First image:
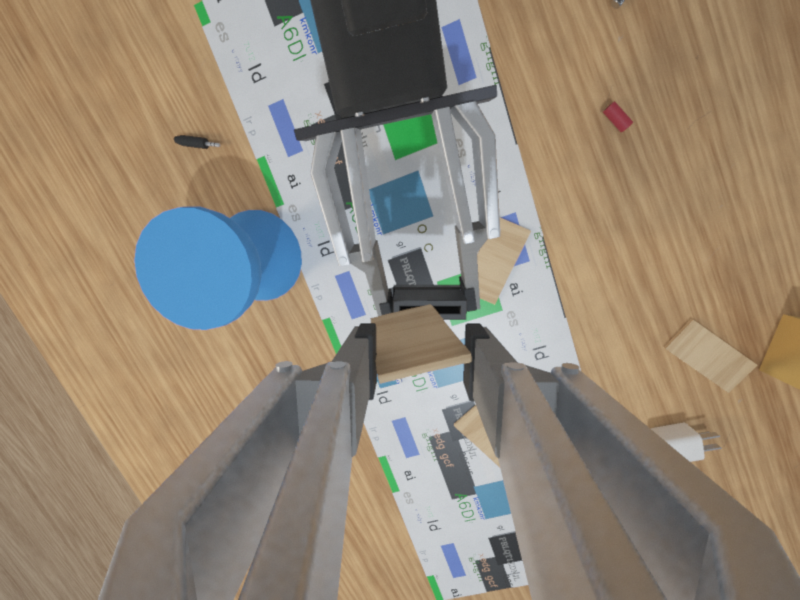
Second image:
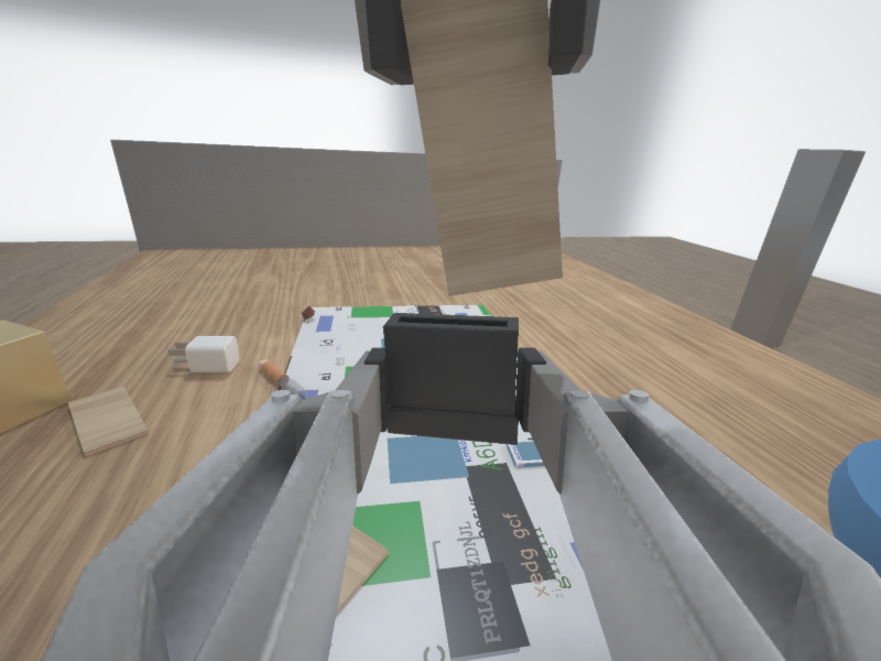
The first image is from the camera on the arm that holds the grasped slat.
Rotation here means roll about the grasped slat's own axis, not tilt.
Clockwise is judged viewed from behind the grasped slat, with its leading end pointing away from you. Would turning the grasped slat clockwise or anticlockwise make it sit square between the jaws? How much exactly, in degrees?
Clockwise, 11.3°
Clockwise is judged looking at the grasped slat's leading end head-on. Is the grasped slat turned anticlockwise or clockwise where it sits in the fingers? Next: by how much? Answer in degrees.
Clockwise, 11.3°
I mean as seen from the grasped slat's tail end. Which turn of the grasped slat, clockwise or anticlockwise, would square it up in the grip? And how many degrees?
Clockwise, 11.3°
